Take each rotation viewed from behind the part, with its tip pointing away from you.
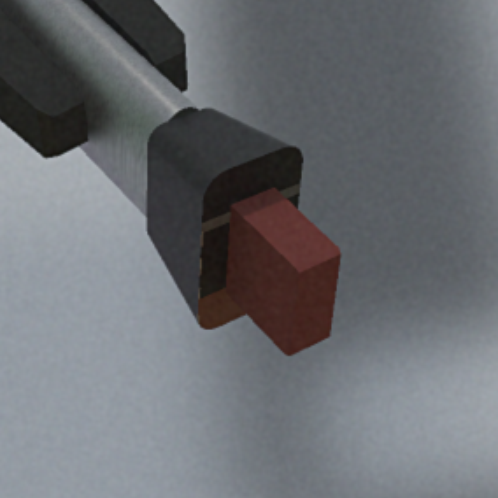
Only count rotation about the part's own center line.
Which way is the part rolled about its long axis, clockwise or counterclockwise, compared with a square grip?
Counterclockwise
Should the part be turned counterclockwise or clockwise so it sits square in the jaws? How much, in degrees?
Clockwise, 8 degrees
